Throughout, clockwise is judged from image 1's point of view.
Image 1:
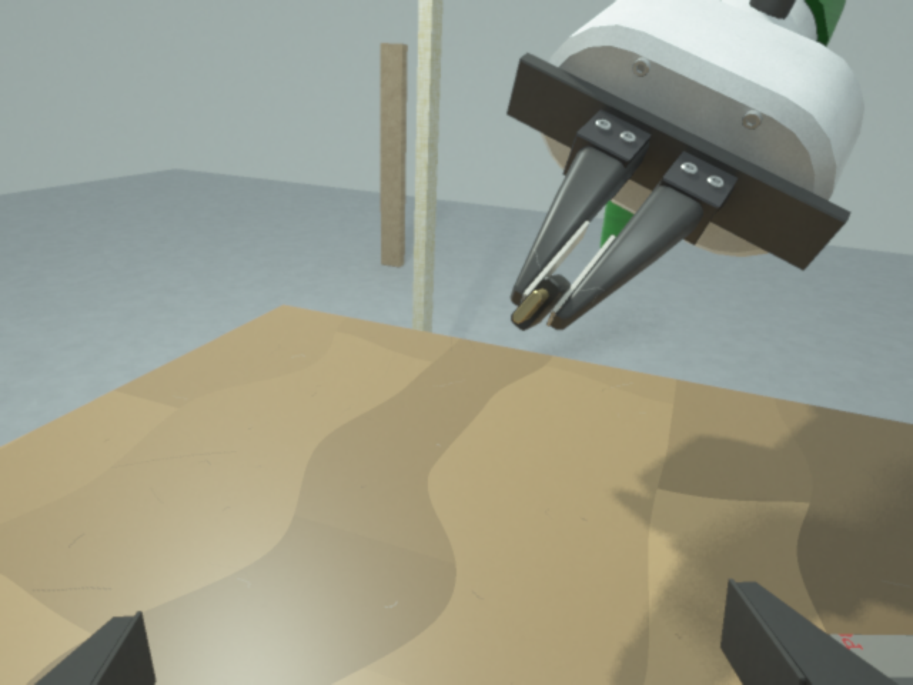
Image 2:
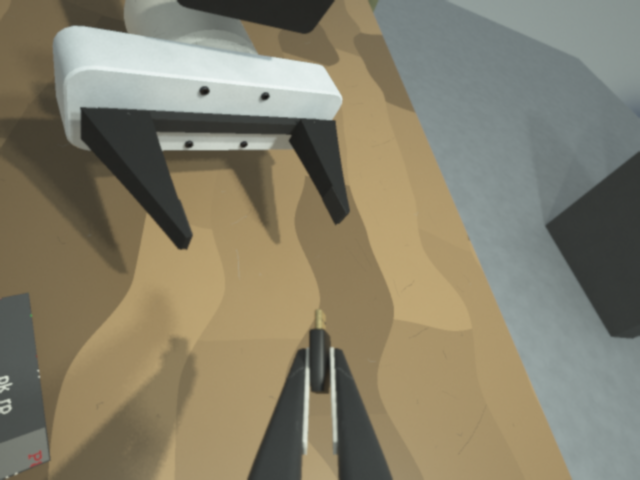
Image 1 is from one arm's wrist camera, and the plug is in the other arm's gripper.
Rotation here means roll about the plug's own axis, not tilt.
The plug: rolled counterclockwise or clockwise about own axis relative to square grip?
clockwise
